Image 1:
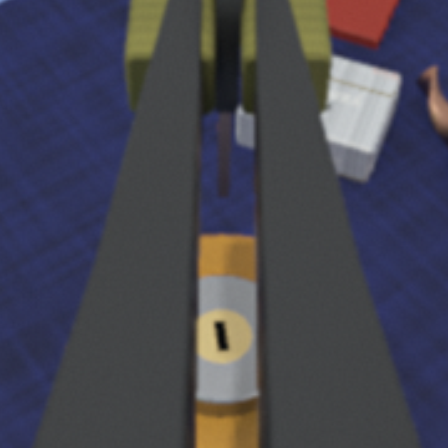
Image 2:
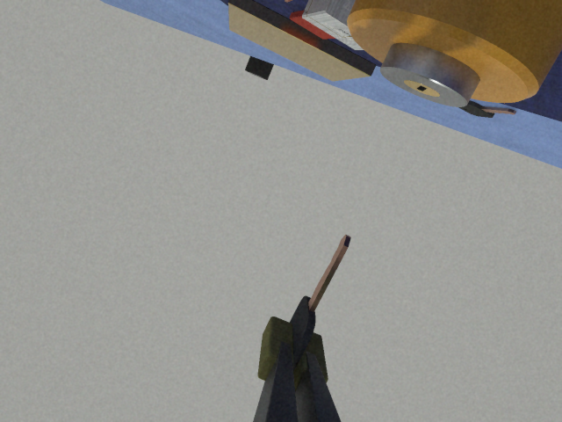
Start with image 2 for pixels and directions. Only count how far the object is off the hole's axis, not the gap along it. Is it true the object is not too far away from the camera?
Yes
